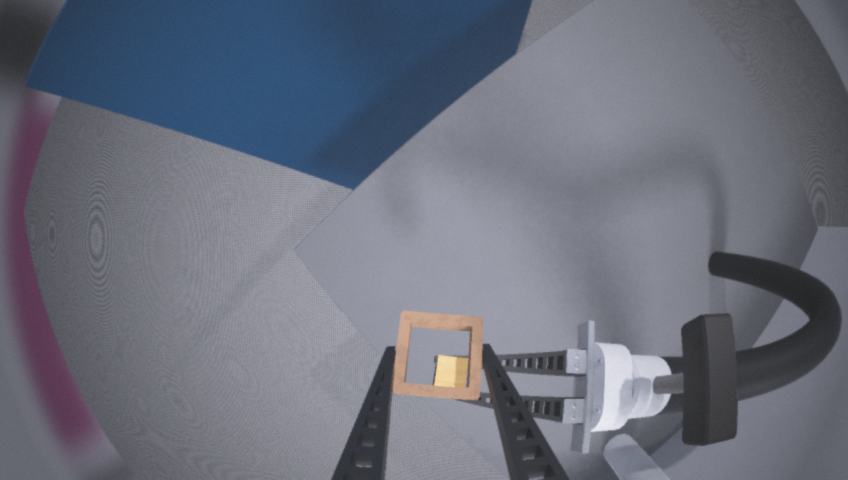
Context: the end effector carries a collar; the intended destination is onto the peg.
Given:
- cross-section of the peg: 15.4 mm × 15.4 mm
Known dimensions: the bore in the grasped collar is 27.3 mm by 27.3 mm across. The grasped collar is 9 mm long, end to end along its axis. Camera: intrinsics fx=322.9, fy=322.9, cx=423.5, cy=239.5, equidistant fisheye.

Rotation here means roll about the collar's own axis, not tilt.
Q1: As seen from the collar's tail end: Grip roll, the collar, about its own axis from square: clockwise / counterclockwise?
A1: clockwise
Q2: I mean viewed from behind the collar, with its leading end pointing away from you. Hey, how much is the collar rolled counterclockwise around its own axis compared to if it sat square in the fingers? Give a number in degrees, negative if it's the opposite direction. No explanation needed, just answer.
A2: -7
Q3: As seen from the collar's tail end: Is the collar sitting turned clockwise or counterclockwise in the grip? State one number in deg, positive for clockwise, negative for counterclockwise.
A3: 7
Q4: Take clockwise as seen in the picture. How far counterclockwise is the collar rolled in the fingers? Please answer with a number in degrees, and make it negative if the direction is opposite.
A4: -7
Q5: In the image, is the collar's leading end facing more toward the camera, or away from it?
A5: away
